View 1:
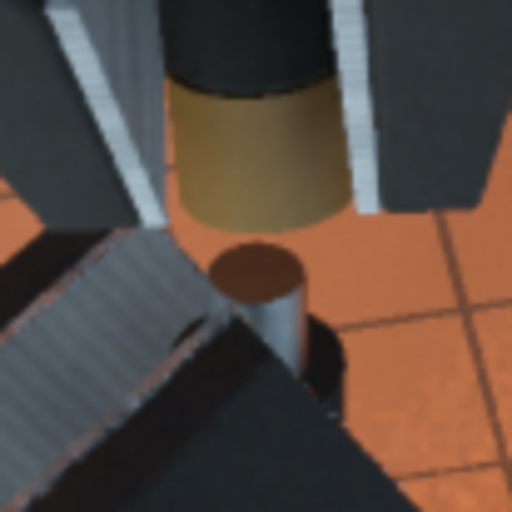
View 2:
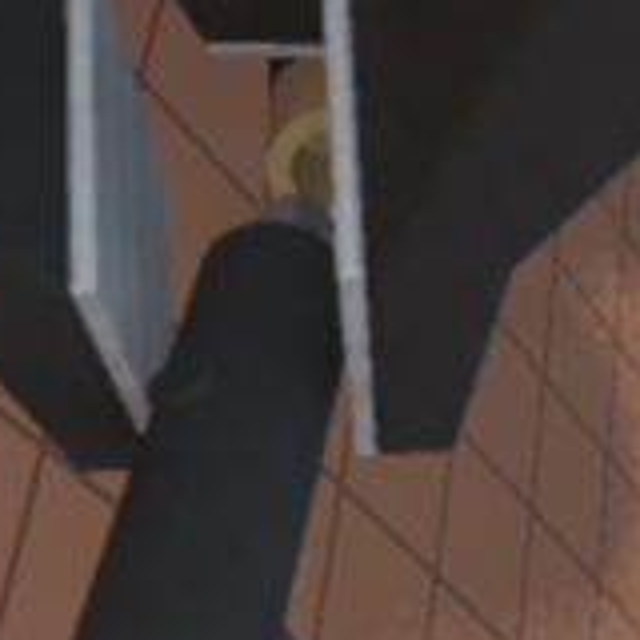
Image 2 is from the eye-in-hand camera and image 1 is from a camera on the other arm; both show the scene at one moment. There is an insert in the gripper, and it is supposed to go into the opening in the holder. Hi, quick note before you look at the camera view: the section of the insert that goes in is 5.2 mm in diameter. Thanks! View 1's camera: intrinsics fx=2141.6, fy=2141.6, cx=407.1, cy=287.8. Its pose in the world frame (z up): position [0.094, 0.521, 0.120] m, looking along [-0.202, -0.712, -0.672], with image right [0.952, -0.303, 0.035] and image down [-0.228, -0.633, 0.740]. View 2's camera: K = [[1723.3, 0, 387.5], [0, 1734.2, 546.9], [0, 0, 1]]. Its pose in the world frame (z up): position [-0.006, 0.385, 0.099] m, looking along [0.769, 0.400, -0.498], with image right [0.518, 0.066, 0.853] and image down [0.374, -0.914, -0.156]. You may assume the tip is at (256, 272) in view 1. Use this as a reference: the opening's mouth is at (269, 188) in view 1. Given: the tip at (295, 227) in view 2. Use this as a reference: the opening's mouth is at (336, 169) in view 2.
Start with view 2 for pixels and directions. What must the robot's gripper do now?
Swing the insert's back end 10 degrees right, pivoting on its tip. Move the insert 2.6 mm right. Then guide it straight in.
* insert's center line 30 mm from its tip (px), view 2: (193, 585)
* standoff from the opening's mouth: 6.2 mm
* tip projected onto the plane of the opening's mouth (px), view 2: (295, 171)
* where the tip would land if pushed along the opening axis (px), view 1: (246, 167)
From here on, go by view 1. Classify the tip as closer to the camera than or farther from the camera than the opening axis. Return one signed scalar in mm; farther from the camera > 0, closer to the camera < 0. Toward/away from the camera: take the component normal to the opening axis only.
2.4
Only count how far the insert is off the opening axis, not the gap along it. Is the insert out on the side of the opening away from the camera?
Yes
